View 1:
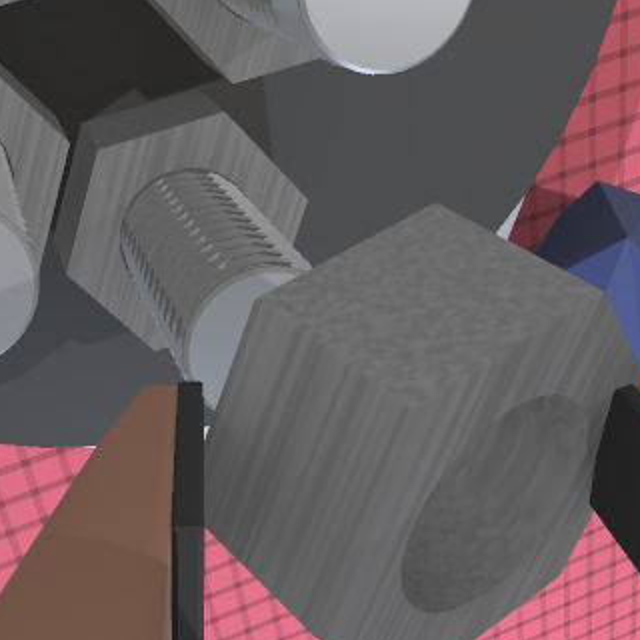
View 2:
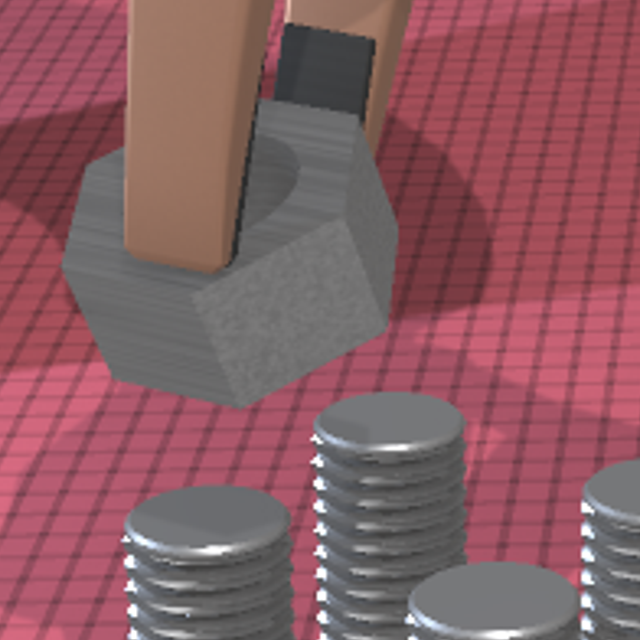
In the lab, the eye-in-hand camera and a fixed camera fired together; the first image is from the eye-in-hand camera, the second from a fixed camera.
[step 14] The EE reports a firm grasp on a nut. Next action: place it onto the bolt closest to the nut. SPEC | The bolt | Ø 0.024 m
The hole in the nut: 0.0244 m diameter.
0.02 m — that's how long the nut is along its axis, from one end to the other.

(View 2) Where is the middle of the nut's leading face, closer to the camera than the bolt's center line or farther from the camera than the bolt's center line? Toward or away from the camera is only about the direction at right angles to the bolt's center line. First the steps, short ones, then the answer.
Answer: View 2: leading end at (259, 304), bolt at (207, 515)
View 1: leading end at (352, 398), bolt at (267, 348)
Let g be the gap along the axis, d the offset away from view 2's camera, and s the offset to the right in view 2
s ≈ 8.3 mm
In view 2 it looks 28.6 mm out along the axis: 0.91 g + 0.41 d = 28.6
In view 1 it looks 4.3 mm across the axis (right is positive): -0.99 d + 0.17 s = 4.3
Solving: g = 32.7 mm, d = -2.9 mm
Final answer: closer
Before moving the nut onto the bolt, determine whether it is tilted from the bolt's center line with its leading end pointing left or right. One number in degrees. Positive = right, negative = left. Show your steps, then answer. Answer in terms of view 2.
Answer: Leading end at (259, 304)
10 mm back along its center line: (236, 249)
If it were straight, that would be at (256, 235)
The difference has a component of 21.1 px left
At about 7.47 px/mm, that's 21.1 / 7.47 = 2.8 mm
Its rear end leans asin(2.8 / 10) = 16° that way, so its leading end points right
Final answer: 16
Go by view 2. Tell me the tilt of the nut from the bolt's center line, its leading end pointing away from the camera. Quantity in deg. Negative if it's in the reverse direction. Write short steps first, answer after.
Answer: If it were straight, the nut would be seen about 70° from end-on
It's seen about 54° from end-on
Its rear end leans 70 - 54 = 16° closer to the camera, so its leading end points farther from the camera
Final answer: 16
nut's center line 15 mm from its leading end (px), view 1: (455, 476)
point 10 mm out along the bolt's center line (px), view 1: (289, 380)
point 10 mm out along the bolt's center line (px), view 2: (204, 450)
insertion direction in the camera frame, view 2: [-0.03, 0.94, 0.34]
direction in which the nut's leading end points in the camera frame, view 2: [0.19, 0.75, 0.63]
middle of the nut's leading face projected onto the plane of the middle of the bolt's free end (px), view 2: (267, 521)
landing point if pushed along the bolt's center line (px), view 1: (264, 288)
